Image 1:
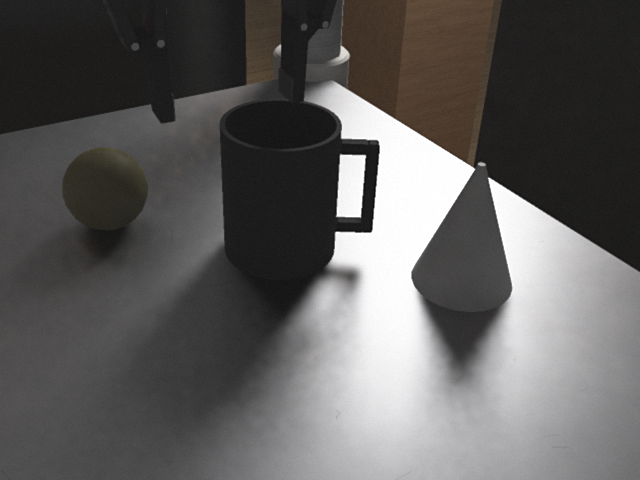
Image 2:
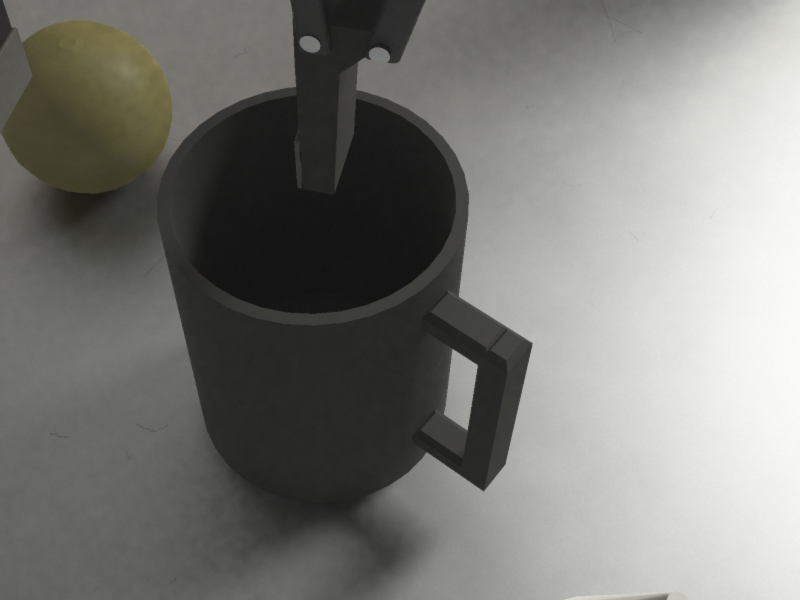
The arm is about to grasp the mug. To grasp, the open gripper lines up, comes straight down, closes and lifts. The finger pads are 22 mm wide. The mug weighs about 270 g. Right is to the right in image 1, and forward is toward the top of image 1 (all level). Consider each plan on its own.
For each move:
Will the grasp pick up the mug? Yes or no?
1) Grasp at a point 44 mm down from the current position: Yes
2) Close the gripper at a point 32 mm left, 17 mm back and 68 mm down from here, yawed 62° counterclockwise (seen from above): No
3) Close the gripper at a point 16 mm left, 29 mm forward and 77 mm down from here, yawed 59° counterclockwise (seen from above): No
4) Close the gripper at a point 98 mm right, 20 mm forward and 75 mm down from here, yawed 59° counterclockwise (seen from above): Yes
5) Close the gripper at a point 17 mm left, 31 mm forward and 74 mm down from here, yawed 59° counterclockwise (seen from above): No
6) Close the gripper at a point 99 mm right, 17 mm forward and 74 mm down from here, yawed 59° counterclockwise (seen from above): Yes
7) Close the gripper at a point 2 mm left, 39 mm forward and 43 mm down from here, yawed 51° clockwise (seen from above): Yes
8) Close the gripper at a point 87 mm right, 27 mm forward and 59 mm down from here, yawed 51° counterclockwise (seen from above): Yes
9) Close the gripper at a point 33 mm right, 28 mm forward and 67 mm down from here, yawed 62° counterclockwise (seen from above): No
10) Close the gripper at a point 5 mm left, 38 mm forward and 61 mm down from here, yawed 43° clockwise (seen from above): Yes
